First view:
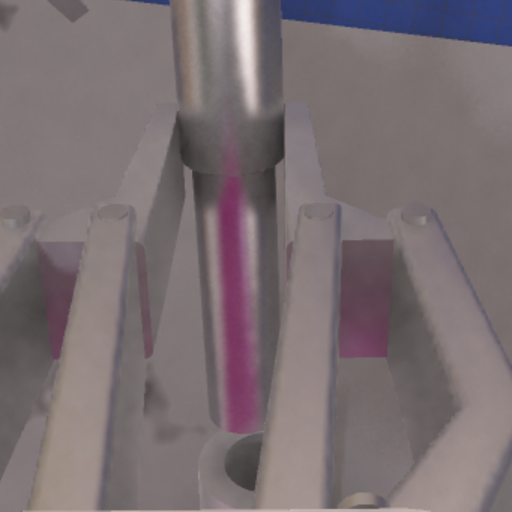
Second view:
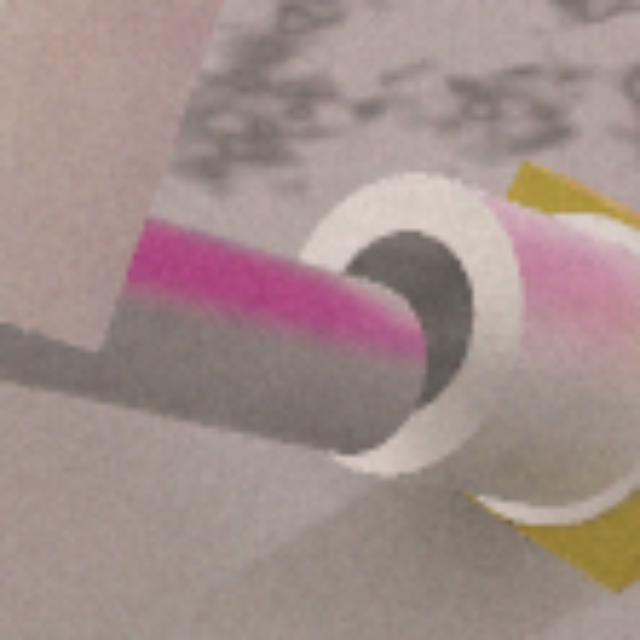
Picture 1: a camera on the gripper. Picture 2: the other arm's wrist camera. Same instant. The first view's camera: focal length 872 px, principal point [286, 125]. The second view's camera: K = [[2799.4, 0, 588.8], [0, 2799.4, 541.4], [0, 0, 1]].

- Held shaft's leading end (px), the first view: [246, 408]
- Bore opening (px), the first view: [266, 461]
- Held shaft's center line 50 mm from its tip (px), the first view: [236, 217]
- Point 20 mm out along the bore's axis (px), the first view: [265, 389]
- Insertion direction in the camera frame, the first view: [0.01, 0.94, 0.35]
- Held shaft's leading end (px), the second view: [355, 368]
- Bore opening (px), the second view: [397, 323]
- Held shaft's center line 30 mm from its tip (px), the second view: [157, 317]
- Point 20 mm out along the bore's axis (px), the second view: [274, 289]
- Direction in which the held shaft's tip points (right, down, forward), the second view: [0.53, 0.10, 0.84]
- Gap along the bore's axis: 11 mm
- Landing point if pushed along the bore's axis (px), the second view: [418, 384]
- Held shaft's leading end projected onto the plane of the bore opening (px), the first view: [247, 444]
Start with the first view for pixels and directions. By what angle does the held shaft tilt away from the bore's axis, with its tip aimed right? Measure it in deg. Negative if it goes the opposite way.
1.1
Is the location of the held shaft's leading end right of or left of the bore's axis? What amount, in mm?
Left, 4 mm
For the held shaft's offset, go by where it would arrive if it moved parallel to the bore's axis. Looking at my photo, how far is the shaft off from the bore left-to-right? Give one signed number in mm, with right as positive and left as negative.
-4 mm
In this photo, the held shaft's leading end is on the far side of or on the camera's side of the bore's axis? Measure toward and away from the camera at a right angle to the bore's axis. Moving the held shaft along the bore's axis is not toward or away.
Far side
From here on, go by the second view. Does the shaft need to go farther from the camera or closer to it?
Farther from the camera, by 5 mm.
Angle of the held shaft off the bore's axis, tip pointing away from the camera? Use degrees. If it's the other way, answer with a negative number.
1.1
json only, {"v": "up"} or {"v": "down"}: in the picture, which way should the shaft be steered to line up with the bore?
{"v": "up"}
